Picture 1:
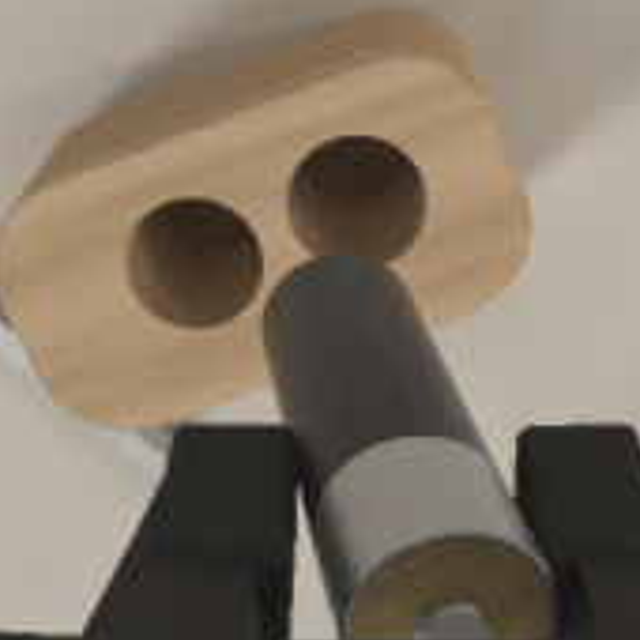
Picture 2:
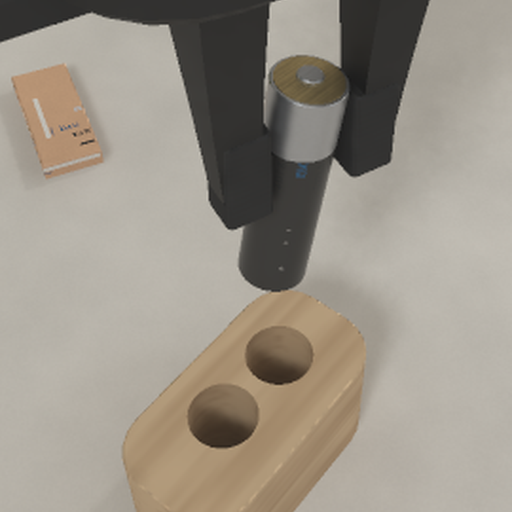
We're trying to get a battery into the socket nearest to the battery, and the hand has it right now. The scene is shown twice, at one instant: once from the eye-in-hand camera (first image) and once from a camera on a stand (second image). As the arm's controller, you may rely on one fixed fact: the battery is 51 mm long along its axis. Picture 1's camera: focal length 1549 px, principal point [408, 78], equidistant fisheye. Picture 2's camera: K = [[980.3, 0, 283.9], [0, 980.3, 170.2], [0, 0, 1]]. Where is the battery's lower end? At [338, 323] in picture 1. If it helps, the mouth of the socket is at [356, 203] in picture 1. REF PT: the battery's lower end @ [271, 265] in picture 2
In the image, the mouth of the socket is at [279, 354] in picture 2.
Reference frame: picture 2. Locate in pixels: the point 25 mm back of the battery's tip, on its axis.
[289, 181]
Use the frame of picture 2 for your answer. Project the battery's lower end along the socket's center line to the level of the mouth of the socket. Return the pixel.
[273, 359]
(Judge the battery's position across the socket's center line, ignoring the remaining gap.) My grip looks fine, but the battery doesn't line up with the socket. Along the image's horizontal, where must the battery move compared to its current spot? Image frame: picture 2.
To the right of it.
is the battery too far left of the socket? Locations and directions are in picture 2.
yes
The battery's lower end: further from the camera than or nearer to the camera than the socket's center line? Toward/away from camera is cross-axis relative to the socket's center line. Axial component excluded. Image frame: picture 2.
nearer
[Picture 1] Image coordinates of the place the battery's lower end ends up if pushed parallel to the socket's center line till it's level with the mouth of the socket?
[340, 207]
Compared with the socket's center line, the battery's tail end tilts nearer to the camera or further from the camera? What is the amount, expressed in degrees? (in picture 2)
3 degrees further
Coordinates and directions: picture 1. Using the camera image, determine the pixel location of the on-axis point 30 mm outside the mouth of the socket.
[358, 295]
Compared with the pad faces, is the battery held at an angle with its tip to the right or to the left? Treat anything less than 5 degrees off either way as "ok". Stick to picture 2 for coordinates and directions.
left
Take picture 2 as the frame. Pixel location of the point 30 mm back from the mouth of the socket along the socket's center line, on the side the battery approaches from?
[278, 277]
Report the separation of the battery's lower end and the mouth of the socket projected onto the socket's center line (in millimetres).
35.9
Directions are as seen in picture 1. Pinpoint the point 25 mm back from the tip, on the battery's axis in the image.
[384, 448]
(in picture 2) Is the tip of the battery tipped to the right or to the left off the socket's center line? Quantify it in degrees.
8 degrees left
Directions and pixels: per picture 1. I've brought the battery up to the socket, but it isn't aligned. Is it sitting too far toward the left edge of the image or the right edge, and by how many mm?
The left edge, 1.8 mm
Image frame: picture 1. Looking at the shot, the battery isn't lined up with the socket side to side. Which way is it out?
Left
